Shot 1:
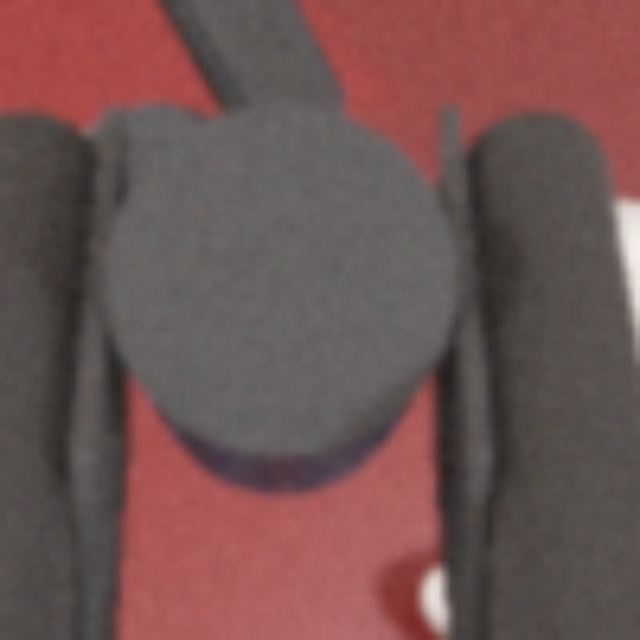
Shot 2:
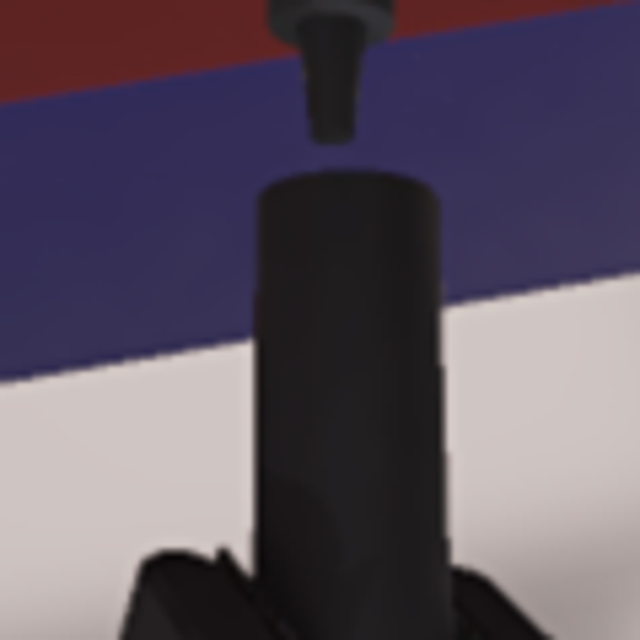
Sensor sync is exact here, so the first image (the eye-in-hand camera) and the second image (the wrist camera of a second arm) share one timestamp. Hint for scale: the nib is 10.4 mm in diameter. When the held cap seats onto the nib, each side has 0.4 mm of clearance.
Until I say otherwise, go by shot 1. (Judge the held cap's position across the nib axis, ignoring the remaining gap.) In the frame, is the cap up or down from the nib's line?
It's down from the line in the frame.

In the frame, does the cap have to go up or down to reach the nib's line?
It has to go up in the frame.

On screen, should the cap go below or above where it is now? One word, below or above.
above

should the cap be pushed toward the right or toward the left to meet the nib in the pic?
toward the left

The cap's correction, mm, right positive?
-7.6 mm

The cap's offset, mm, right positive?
7.6 mm
